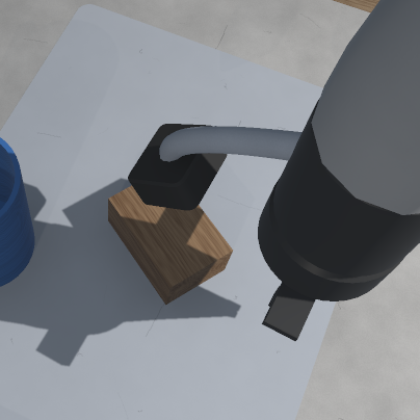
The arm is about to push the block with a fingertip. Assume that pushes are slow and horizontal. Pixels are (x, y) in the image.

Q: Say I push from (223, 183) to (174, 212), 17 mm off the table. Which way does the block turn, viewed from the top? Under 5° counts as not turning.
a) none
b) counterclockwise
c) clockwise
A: b
